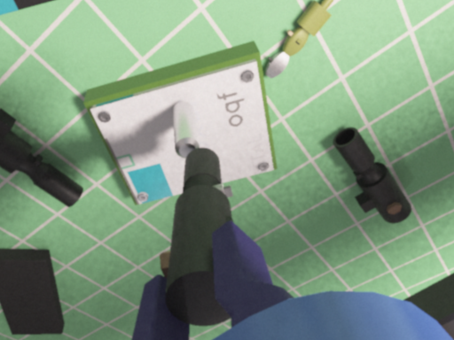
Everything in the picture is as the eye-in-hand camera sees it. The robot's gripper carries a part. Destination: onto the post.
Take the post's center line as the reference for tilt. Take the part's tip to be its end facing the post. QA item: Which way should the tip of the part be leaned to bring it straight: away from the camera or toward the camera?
The tip should be leaned 10° toward the camera.
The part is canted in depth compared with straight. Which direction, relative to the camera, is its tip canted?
Away from the camera
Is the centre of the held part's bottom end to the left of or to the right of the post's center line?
Right
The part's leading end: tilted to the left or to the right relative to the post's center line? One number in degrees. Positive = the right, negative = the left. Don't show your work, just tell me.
4
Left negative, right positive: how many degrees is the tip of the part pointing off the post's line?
4°
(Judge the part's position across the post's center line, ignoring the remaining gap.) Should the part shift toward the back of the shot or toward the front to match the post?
Toward the front
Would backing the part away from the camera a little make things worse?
Yes
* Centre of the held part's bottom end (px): x=202, y=163
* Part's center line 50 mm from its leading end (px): x=202, y=228
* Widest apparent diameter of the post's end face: 17 px
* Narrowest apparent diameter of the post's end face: 14 px
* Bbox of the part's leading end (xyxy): [184, 147, 219, 178]
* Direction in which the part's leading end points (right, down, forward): [0.00, -0.55, 0.84]
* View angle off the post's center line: 33 degrees
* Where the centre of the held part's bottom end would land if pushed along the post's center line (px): x=200, y=154
